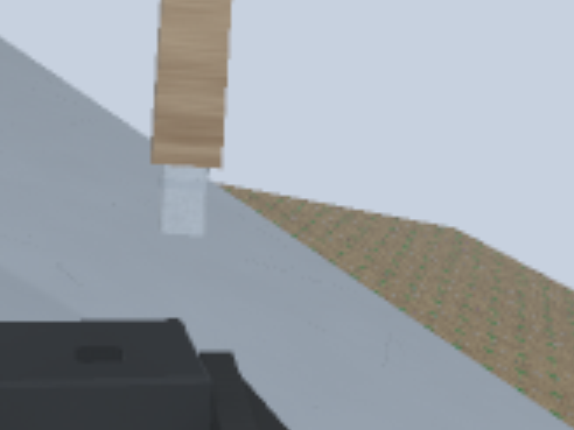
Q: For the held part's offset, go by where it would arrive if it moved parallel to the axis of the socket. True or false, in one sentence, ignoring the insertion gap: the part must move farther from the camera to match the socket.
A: False, it must not move farther from the camera.
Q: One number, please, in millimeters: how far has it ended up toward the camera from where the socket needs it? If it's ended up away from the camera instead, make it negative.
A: -6 mm
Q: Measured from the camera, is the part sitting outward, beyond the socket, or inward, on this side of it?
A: Outward
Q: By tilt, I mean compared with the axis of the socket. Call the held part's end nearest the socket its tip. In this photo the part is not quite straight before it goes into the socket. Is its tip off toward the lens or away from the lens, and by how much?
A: Toward the lens, 14.2°
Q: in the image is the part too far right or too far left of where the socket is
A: too far right
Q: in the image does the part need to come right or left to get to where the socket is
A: left
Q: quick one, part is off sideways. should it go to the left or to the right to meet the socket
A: to the left
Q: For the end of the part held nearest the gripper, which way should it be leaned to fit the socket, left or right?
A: left
